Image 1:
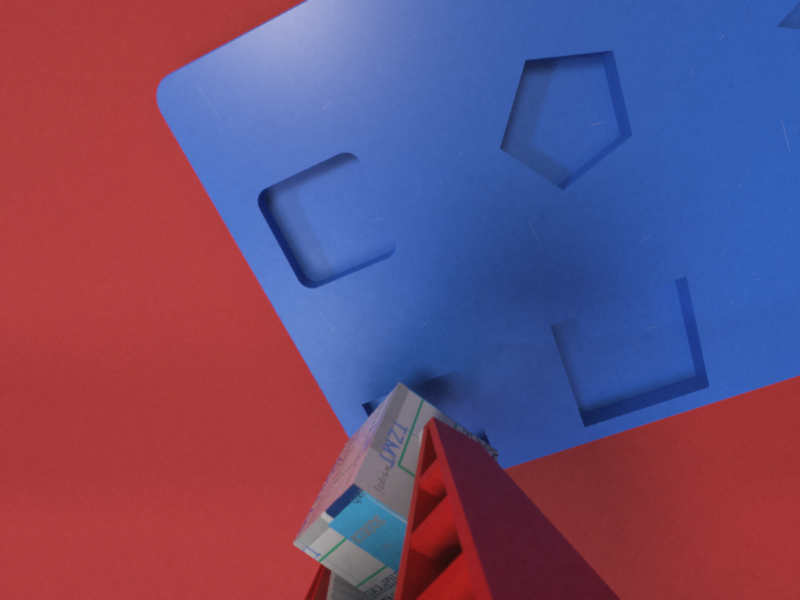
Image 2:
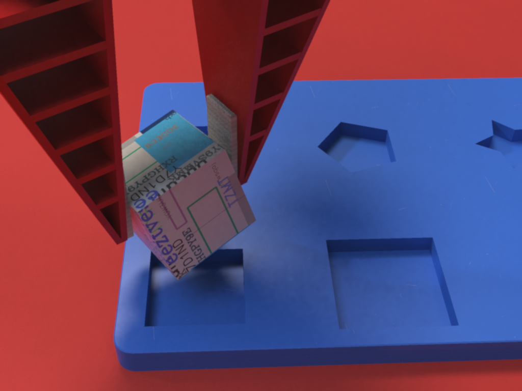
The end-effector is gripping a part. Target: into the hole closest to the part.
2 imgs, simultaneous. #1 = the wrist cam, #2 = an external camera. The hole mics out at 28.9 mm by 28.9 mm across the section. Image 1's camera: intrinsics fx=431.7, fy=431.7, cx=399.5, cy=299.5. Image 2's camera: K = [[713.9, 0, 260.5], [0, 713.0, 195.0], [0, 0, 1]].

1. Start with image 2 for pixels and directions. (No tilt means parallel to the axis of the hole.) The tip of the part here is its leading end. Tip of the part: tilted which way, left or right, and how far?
17° to the right
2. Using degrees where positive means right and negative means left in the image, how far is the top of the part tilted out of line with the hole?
-17°
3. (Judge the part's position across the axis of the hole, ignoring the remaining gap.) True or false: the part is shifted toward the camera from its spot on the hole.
False
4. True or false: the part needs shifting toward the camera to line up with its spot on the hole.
True
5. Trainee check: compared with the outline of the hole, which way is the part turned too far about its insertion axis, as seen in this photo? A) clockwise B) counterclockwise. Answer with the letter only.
B
